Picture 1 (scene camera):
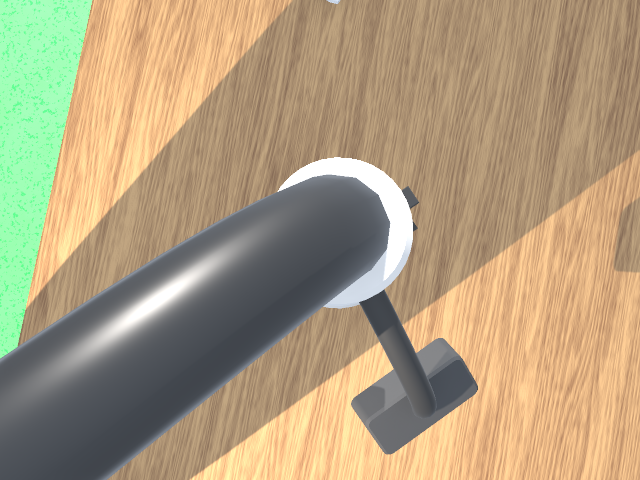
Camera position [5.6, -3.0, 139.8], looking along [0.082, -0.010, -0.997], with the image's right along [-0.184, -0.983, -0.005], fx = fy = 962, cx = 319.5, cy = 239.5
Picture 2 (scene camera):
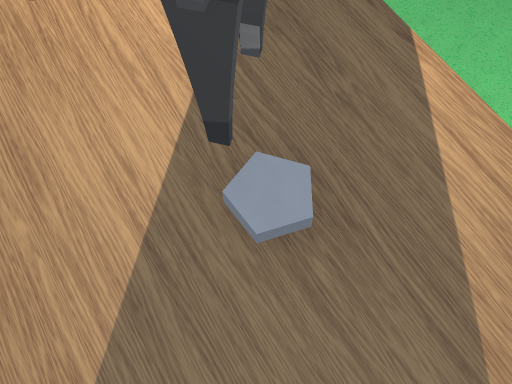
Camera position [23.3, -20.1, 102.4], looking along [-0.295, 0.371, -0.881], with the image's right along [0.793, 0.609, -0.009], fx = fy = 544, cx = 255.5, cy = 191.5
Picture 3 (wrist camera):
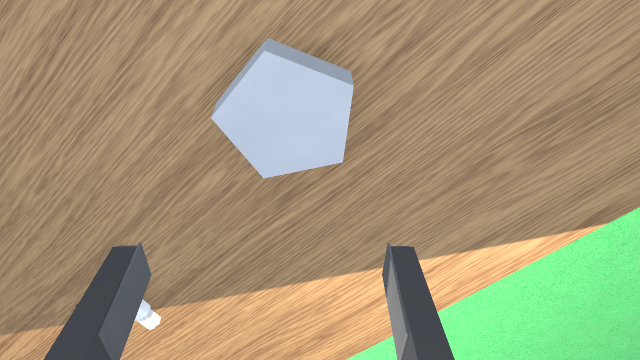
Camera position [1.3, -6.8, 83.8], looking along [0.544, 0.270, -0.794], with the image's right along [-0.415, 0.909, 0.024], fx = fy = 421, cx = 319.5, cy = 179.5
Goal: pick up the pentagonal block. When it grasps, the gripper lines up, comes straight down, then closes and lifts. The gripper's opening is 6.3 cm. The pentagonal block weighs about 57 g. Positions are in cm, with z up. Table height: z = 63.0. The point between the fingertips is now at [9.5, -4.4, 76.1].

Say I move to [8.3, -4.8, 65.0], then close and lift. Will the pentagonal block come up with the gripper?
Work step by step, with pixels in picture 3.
Open fingertips: [215, 55] and [353, 57]
Their height above the table: 2.0 cm
Way in: clear.
Between the pads: nothing. They close 0.3 cm short of it.
Answer: No.

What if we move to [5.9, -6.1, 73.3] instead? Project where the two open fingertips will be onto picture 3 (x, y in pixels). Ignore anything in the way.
[139, 71] and [379, 75]

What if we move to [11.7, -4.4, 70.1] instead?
[181, 181] and [336, 182]

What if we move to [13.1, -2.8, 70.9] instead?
[207, 227] and [356, 228]

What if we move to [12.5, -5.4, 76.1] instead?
[92, 312] and [305, 311]

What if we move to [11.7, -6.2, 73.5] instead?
[103, 225] and [294, 225]

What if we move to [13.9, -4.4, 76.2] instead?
[120, 346] and [317, 344]

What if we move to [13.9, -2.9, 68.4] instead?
[209, 203] and [341, 203]
